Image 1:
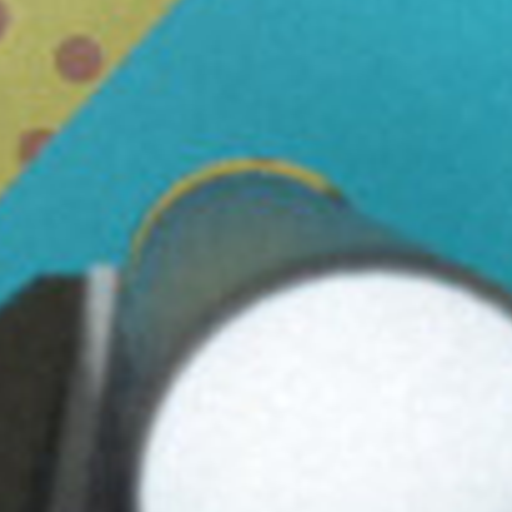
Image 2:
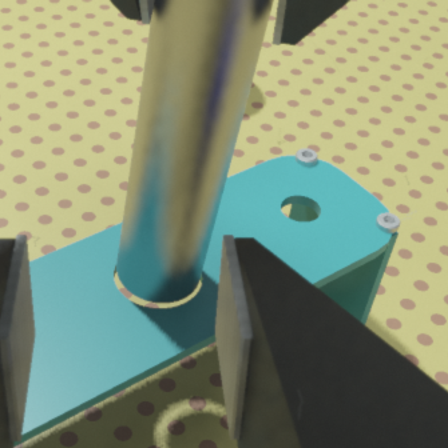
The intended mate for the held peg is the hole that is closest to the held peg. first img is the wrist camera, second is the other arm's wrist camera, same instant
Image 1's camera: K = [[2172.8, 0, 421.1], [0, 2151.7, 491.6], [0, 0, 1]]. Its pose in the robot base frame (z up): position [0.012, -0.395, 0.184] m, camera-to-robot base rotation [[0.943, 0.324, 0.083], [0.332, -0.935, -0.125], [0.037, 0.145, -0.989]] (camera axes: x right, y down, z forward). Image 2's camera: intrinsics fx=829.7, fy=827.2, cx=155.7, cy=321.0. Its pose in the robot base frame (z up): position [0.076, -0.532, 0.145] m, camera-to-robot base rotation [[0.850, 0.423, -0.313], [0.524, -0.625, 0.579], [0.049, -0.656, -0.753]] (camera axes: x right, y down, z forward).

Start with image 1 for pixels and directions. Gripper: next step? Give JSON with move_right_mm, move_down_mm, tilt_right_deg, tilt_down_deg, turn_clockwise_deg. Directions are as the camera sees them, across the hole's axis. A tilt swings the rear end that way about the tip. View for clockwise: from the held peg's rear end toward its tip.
{"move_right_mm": 0.0, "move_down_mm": -0.4, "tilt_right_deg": -5, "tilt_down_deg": -2, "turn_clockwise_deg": 0}
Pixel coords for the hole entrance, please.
[251, 286]
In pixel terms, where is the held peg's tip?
[251, 291]
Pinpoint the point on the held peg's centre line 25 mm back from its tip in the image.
[268, 322]
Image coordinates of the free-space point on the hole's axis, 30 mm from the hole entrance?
[234, 307]
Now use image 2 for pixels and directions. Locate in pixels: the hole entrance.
[158, 275]
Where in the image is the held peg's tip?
[158, 273]
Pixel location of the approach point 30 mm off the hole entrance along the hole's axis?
[165, 179]
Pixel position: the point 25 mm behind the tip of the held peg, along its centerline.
[172, 199]
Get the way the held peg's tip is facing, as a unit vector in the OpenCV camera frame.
[-0.13, 0.61, 0.78]
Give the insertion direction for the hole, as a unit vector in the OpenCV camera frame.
[-0.05, 0.66, 0.75]
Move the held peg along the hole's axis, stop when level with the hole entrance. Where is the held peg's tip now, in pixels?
[157, 276]
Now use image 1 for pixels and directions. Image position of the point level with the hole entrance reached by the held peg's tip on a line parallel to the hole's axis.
[251, 291]
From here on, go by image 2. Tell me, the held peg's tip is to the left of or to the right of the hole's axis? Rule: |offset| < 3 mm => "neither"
neither
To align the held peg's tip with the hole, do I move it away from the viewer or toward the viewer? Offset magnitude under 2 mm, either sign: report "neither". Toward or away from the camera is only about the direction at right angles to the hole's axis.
neither
